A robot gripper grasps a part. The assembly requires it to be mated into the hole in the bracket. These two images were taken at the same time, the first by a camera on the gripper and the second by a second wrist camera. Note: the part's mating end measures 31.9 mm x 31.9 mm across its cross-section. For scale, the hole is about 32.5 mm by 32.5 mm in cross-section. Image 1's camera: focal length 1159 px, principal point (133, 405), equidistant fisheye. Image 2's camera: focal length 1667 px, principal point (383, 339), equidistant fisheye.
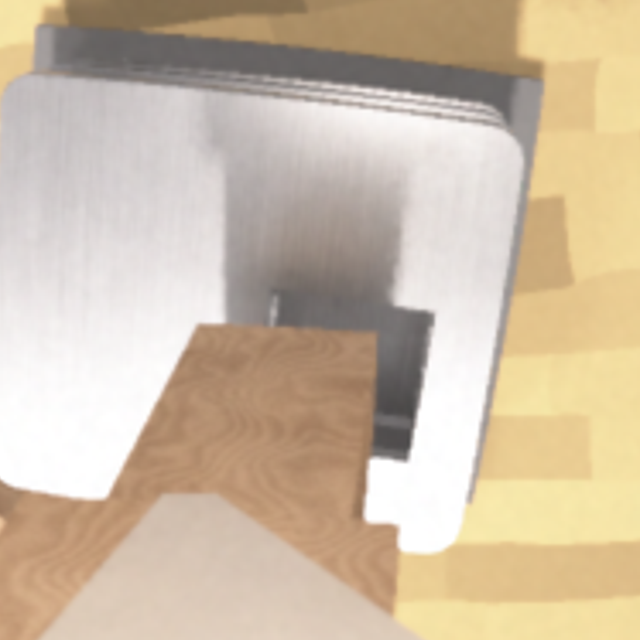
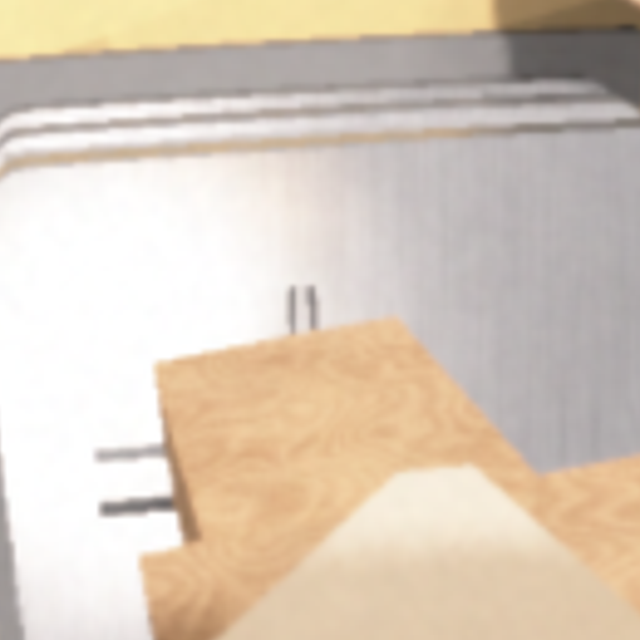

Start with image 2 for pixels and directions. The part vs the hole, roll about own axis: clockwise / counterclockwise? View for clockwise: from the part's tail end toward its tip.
Counterclockwise
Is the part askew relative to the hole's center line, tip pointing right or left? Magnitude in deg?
1° left
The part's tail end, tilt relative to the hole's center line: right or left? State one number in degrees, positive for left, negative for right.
-1
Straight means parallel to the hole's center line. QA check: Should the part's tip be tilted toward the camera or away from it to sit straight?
The tip should be tilted 4° toward the camera.
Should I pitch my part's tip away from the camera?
No.
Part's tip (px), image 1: (285, 409)
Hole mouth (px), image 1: (341, 378)
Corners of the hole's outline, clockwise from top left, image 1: (269, 288), (436, 311), (410, 465), (251, 440)
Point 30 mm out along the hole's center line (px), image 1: (330, 436)
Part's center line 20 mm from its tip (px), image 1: (270, 460)
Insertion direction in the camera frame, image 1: [0.23, -0.36, 0.91]
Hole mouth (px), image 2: (204, 404)
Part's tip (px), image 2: (290, 455)
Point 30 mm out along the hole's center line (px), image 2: (232, 495)
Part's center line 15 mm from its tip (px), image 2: (311, 496)
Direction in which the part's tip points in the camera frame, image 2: [-0.22, -0.27, 0.94]
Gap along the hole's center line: 20 mm
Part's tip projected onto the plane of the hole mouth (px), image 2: (267, 397)
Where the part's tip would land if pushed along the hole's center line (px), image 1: (297, 372)
